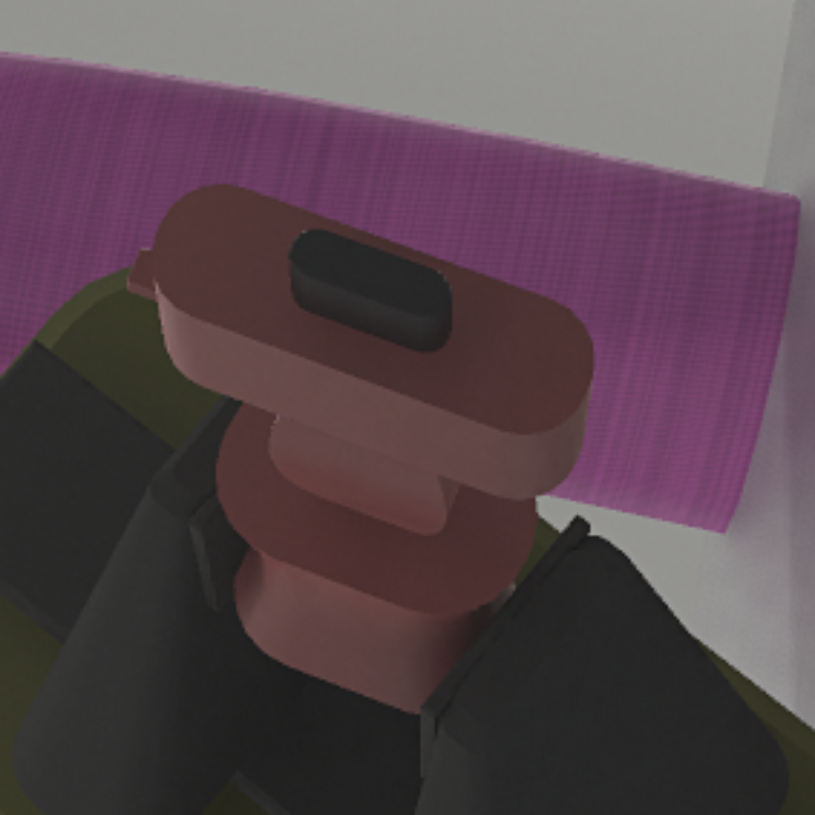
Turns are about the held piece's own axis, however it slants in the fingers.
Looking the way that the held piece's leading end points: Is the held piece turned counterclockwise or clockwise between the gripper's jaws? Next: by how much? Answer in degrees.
18 deg clockwise
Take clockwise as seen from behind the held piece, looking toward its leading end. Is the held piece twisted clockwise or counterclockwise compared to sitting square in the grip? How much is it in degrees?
18 deg clockwise
